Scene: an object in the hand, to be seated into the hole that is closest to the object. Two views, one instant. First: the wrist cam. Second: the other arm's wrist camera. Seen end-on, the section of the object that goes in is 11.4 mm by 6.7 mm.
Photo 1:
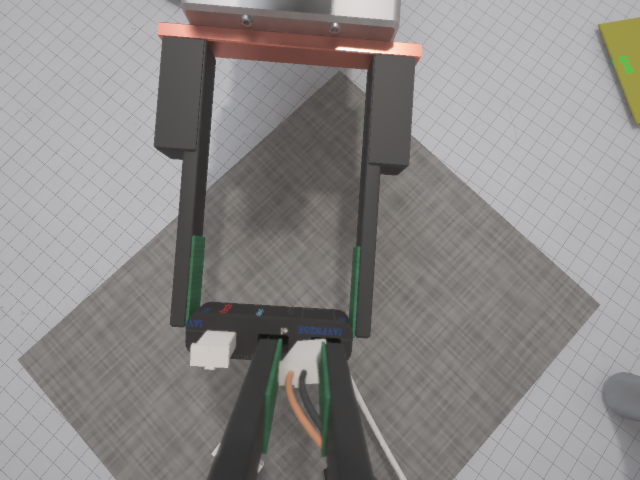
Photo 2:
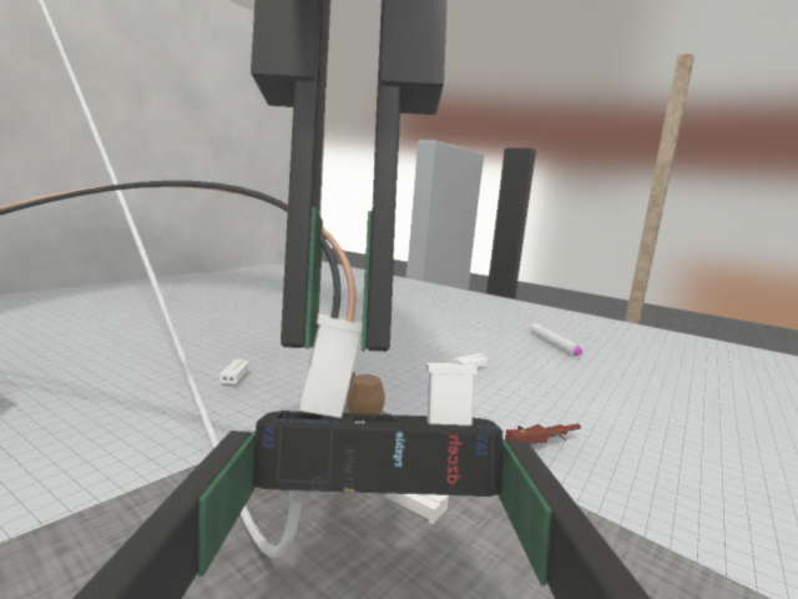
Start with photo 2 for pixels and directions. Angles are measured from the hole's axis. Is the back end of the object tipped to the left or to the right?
right
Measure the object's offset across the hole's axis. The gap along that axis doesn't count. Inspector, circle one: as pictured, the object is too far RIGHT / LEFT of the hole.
Right
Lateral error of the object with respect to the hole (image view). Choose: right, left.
Right
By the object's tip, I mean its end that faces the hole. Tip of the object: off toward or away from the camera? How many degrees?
Away, 5.4°
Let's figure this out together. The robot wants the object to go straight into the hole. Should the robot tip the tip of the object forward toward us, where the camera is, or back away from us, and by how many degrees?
Forward toward us, 5.4 degrees.
